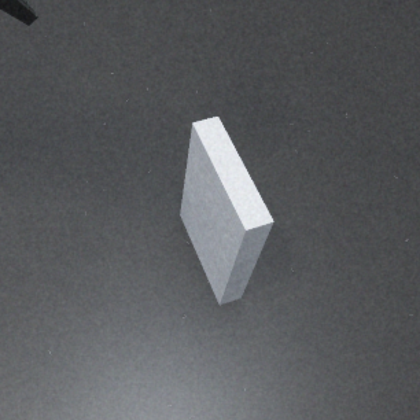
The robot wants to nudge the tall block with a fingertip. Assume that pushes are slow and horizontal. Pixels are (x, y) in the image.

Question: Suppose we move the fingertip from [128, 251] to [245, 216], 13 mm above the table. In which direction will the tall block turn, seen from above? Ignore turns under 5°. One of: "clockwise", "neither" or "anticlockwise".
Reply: clockwise
